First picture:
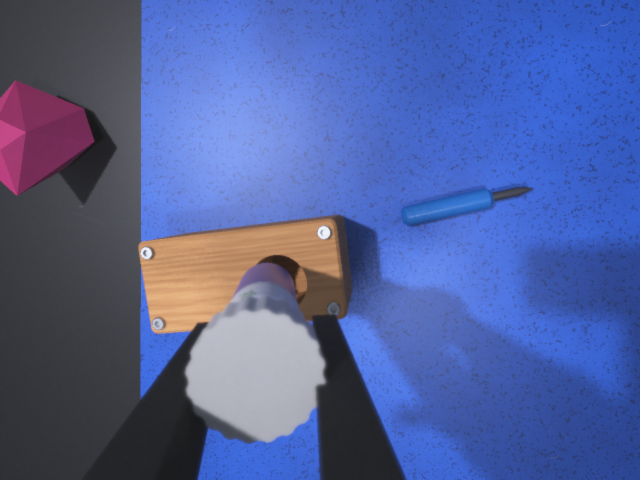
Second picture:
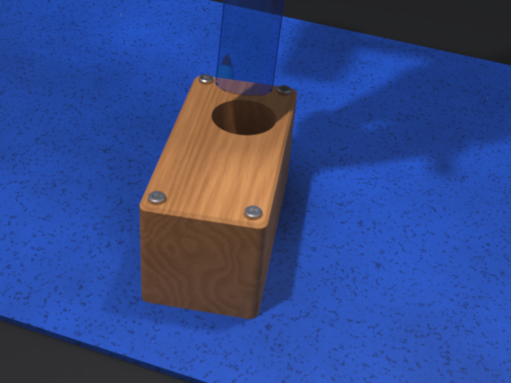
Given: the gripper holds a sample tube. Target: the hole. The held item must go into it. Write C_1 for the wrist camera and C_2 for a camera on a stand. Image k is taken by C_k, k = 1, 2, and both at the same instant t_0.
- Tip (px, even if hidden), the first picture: (266, 289)
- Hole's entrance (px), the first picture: (278, 283)
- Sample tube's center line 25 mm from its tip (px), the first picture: (265, 304)
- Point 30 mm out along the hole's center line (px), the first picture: (258, 301)
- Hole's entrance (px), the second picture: (244, 117)
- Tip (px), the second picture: (243, 87)
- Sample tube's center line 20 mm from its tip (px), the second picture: (249, 37)
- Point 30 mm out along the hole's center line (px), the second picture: (248, 50)
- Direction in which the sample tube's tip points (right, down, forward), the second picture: [-0.12, 0.91, 0.41]
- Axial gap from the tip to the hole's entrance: 14 mm
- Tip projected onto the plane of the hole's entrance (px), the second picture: (241, 118)
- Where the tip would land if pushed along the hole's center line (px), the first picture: (275, 282)

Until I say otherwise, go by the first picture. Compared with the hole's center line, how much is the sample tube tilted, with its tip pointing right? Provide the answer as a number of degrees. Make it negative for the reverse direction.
-14

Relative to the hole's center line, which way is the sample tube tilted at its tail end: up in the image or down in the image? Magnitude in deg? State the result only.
1° up

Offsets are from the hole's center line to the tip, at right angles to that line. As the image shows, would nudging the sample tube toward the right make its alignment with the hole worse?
No

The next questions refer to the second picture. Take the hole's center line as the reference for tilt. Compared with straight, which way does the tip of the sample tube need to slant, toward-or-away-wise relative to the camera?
Away from the camera

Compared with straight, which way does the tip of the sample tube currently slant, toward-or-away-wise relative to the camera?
Toward the camera
